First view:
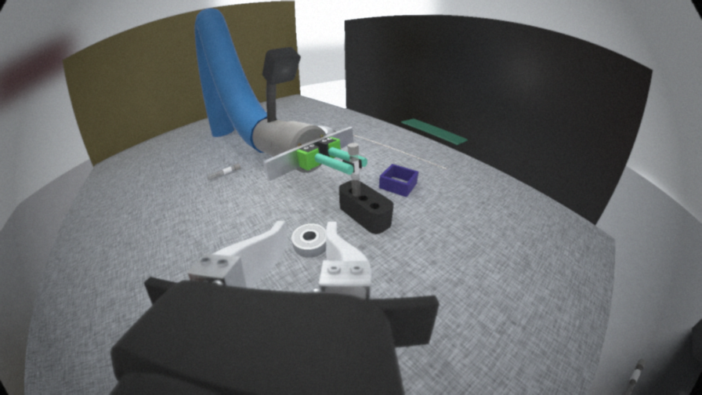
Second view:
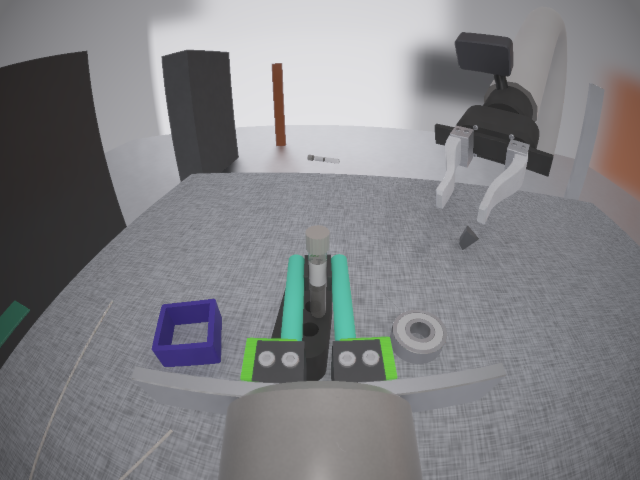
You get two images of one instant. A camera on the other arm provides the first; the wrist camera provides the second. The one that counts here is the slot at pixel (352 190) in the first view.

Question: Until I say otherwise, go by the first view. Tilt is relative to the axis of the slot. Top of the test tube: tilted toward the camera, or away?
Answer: Away

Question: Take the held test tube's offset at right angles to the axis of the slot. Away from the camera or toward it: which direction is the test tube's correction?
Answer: Away from the camera.

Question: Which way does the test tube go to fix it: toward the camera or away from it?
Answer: Away from the camera, 11.1 mm.

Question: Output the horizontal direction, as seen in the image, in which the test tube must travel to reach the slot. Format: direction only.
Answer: left

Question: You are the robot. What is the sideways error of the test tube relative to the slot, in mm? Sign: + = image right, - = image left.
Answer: +4.3 mm

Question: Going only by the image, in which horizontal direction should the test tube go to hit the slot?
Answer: Leftward

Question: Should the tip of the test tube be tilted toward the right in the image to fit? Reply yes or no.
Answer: no

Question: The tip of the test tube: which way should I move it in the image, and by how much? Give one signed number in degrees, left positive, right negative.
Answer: 4°
